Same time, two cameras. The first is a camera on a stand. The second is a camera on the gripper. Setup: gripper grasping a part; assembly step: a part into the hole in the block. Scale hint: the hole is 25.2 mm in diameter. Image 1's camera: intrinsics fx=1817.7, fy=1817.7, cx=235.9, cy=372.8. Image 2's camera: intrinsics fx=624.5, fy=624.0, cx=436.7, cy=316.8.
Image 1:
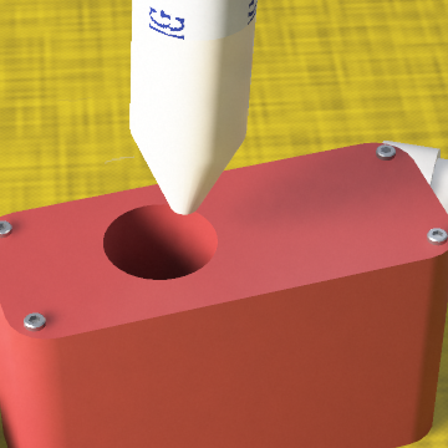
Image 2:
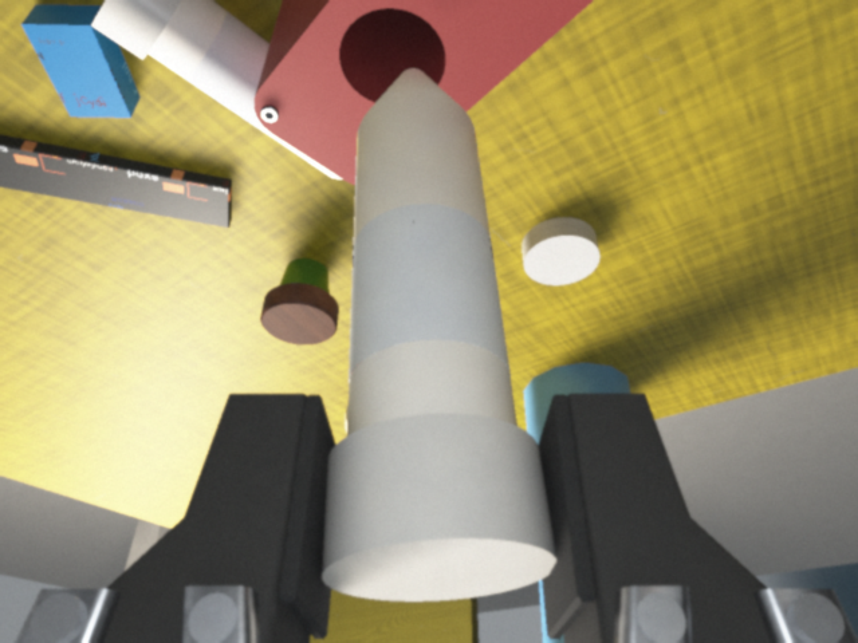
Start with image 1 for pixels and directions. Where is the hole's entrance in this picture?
[160, 241]
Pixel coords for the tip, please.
[184, 205]
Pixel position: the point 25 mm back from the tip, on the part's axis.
[189, 113]
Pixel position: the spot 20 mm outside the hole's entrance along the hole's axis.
[158, 169]
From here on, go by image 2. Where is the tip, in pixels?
[413, 80]
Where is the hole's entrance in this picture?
[392, 60]
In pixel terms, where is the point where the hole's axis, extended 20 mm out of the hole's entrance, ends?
[388, 112]
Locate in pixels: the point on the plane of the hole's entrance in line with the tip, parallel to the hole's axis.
[414, 53]
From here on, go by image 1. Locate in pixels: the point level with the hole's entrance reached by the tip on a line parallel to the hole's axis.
[185, 243]
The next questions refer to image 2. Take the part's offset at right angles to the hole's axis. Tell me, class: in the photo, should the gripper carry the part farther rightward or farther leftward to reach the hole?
It should carry it farther leftward.
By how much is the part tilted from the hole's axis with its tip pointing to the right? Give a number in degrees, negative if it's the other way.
-3
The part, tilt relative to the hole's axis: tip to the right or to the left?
left
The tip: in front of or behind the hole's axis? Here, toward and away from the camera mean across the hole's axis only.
in front
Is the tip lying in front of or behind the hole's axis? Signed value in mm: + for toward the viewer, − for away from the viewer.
2.4
